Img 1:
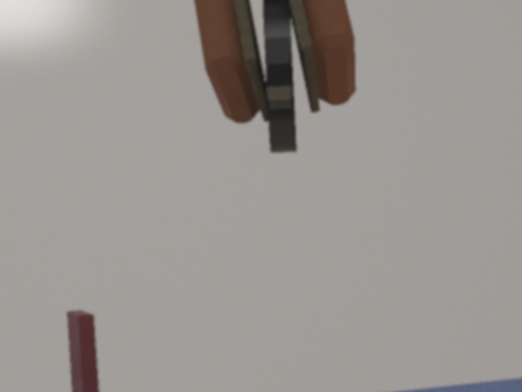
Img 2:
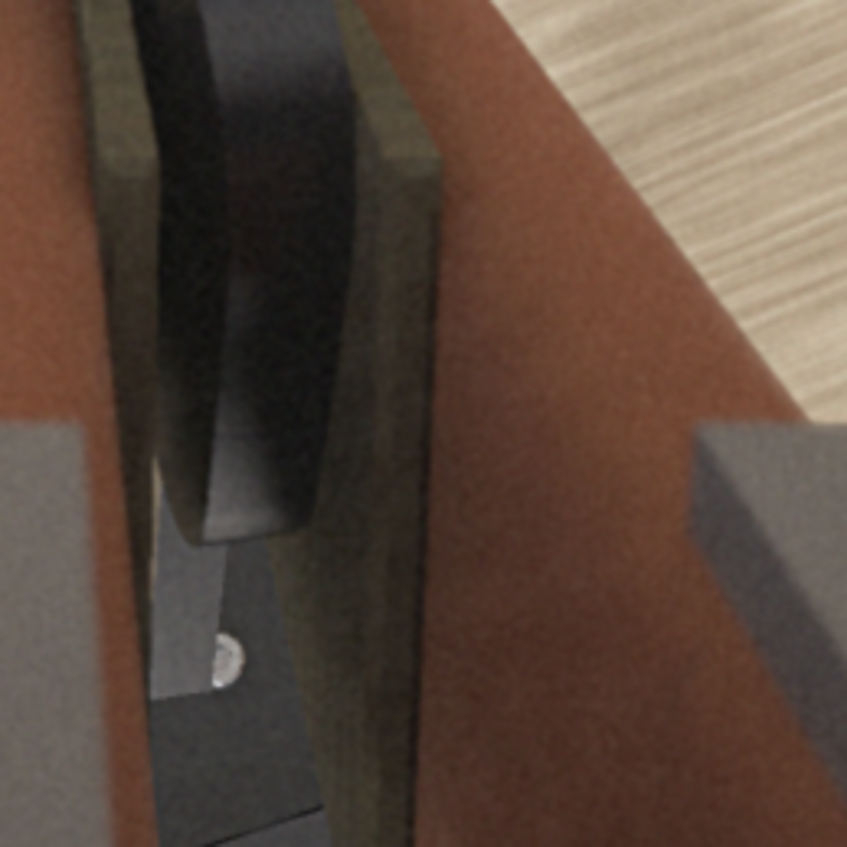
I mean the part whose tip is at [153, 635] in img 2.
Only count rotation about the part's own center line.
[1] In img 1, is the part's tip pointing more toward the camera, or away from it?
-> toward

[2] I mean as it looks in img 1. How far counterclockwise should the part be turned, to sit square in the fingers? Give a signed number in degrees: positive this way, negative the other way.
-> 8.5
